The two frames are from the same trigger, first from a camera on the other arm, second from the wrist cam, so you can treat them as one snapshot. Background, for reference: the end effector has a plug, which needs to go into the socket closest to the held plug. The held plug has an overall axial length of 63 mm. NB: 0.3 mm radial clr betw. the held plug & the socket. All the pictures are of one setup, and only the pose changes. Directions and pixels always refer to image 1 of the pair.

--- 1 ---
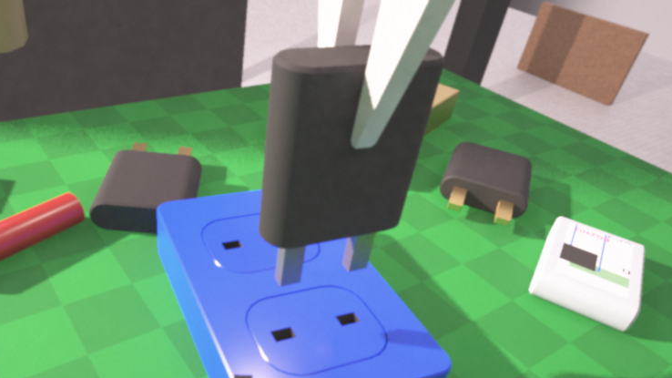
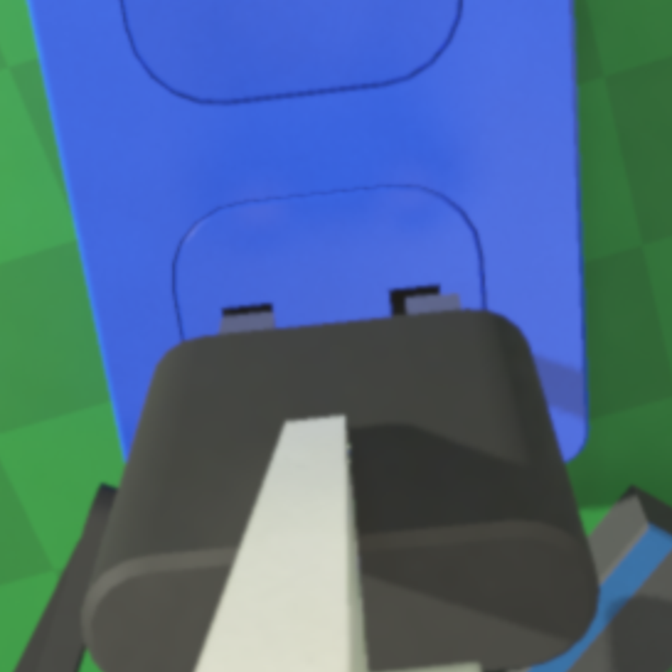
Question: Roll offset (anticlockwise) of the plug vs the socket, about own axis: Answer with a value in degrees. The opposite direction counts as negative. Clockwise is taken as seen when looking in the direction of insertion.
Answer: 0
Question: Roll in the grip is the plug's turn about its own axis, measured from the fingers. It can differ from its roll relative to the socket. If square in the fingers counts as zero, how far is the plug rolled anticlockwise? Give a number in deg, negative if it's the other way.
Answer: 0
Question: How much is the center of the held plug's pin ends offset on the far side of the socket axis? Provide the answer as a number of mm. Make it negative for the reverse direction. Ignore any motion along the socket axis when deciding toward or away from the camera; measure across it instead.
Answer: 5.5
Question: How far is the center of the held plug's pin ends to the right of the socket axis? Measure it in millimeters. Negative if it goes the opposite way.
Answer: -1.9
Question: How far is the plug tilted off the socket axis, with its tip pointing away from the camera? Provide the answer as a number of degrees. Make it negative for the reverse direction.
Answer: 0
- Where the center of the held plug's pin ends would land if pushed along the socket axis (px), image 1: [313, 312]
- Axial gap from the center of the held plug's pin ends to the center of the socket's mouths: 15.8 mm

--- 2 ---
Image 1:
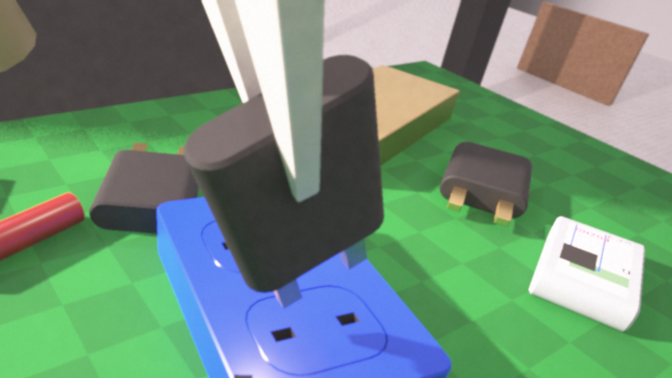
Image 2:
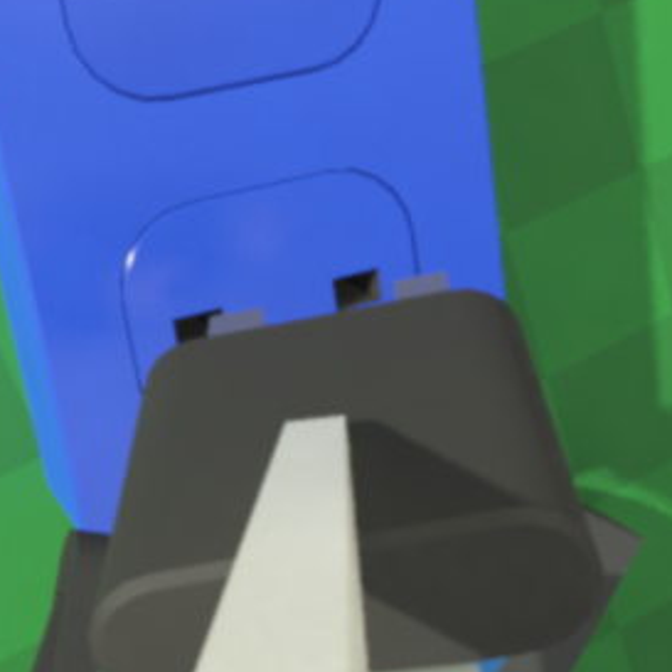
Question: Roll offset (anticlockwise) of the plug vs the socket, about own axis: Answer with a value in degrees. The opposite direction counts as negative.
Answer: 5
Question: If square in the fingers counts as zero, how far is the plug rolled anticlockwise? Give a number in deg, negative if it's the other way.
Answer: 5
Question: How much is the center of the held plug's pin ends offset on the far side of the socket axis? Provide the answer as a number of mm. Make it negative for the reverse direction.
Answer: 3.3
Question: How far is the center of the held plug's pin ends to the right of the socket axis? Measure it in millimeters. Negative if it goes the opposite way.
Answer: -1.2
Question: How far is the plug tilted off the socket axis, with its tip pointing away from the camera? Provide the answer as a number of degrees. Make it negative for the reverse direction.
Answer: 20
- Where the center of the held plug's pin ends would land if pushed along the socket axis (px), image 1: [314, 318]
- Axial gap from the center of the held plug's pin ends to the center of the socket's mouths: 15.5 mm

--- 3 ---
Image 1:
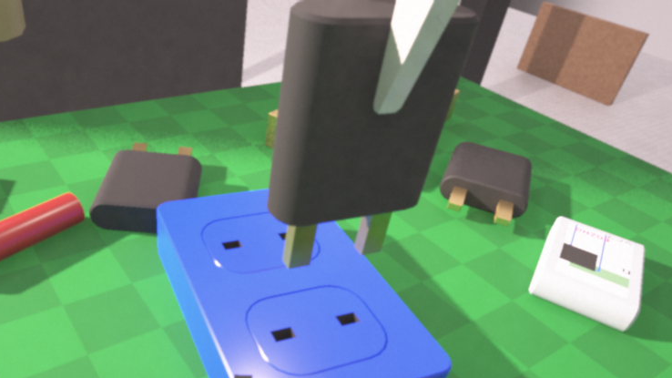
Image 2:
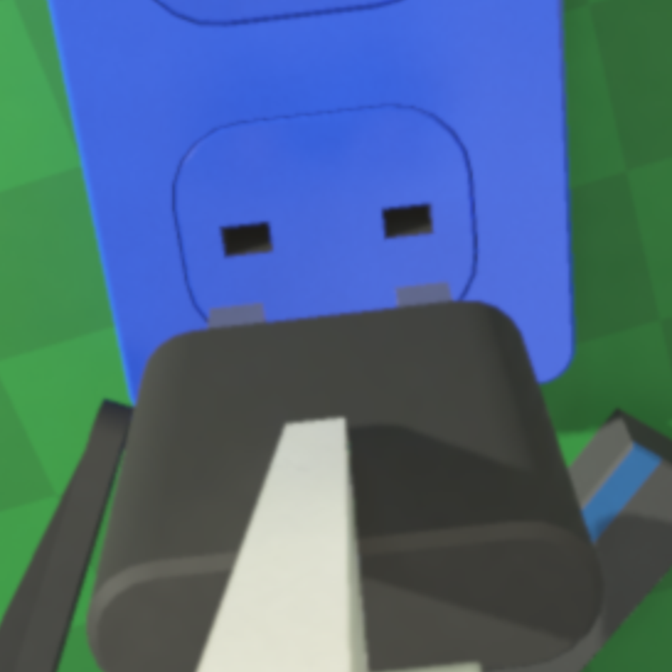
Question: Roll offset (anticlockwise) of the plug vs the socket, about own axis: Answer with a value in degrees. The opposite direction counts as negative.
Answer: 0
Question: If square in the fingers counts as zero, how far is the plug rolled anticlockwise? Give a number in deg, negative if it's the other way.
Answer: 0
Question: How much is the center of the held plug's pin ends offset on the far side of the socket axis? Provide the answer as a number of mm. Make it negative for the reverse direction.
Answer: 0.0
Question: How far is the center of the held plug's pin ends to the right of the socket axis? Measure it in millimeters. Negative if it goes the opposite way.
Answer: 0.0
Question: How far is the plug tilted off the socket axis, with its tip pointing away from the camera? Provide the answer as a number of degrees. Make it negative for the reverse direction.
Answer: 0
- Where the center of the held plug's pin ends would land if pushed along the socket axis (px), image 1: [316, 326]
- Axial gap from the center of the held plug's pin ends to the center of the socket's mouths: 26.8 mm
